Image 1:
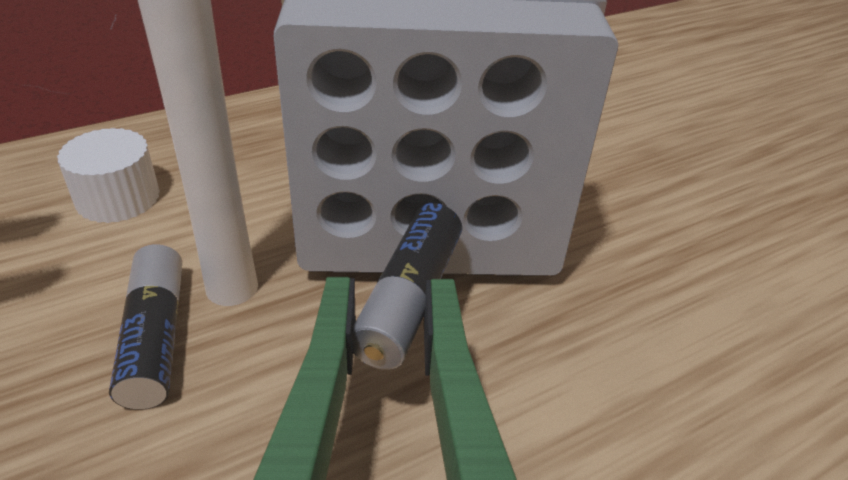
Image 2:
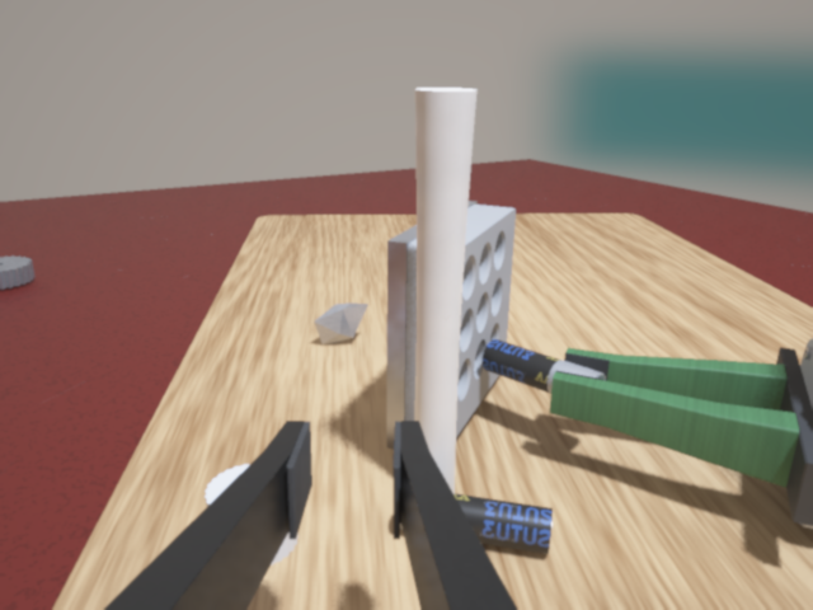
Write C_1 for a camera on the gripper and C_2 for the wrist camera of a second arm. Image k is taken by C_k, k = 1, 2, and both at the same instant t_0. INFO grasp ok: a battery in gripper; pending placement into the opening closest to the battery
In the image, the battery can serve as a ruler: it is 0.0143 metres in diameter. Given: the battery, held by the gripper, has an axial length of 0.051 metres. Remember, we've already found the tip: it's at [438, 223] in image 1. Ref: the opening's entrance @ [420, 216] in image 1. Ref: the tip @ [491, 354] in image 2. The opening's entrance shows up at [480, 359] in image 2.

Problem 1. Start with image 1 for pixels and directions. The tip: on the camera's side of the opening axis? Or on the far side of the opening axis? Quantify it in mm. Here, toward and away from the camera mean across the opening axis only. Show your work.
Image 1: tip at [438, 223], opening at [420, 216]
Image 2: tip at [491, 354], opening at [480, 359]
Let g be the gap along the axis, d the offset away from image 1's camera, and s the offset to the right in image 1
s ≈ 5.3 mm
In image 1 it looks 1.9 mm out along the axis: 0.63 g + 0.77 d - 0.02 s = 1.9
In image 2 it looks 4.3 mm out along the axis: 0.97 g + 0.13 d + 0.22 s = 4.3
Solving: g = 3.2 mm, d = 0.0 mm
So: 0.0 mm
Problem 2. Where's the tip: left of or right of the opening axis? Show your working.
Tip at [438, 223], opening at [420, 216]
Gap along the axis ≈ 3.2 mm
Pushed straight in, it lands at [438, 215]
Its miss has a component of 18.3 px right
Scale that way ≈ 3.45 px/mm
Offset = 18.3 / 3.45 = 5.3 mm
So: right
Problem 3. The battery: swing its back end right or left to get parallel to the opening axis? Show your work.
Tip at [438, 223]
50 mm back along its center line: [375, 349]
If it were straight, that would be at [447, 361]
The difference has a component of 71.5 px left
At about 4.31 px/mm, that's 71.5 / 4.31 = 16.6 mm
Its back end leans asin(16.6 / 50) = 19° that way, so its tip points right
So: right
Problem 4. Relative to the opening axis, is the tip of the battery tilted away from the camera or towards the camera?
away
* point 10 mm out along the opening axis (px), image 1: [420, 239]
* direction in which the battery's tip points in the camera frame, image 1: [0.31, -0.61, 0.73]
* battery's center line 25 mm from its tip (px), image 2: [541, 371]
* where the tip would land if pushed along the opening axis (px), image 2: [484, 353]
